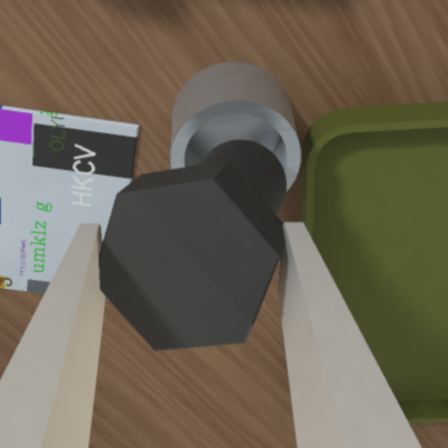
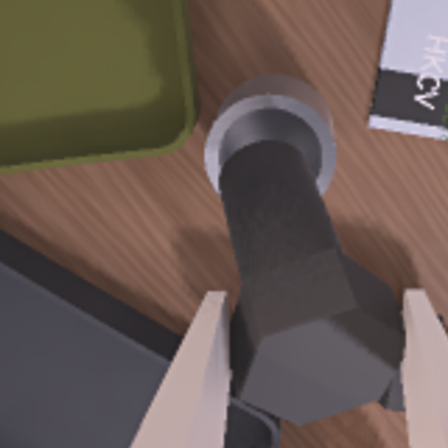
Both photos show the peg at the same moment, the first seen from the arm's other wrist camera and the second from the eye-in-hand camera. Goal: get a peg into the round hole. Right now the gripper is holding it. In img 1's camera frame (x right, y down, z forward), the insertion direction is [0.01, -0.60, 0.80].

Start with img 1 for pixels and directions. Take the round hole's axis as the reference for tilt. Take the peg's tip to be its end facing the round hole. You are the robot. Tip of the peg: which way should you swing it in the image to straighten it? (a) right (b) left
b
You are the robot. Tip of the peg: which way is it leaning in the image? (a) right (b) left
a
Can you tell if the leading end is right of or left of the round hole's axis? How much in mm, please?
Right, 1.3 mm
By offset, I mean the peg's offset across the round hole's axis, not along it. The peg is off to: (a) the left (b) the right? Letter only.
b
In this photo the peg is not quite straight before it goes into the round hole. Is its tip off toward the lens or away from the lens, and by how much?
Away from the lens, 18°
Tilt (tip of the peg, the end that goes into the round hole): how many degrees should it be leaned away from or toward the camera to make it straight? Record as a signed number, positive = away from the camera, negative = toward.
-18°
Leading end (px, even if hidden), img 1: [242, 182]
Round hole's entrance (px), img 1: [235, 160]
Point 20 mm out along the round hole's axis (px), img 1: [238, 197]
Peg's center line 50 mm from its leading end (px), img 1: [202, 240]
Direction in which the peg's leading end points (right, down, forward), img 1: [0.24, -0.34, 0.91]
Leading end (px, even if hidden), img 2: [263, 174]
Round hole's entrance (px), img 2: [270, 158]
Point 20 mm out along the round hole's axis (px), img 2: [266, 182]
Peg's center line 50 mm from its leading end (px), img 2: [305, 307]
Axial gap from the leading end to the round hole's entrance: 12.8 mm
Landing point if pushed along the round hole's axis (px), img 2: [265, 159]
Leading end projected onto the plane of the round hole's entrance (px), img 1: [240, 159]
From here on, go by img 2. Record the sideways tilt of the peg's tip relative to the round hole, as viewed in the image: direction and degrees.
Left, 16°
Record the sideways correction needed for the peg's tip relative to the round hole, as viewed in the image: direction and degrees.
Right, 16°
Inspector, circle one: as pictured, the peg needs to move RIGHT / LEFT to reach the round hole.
Right
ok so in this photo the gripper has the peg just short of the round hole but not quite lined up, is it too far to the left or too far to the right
too far to the left
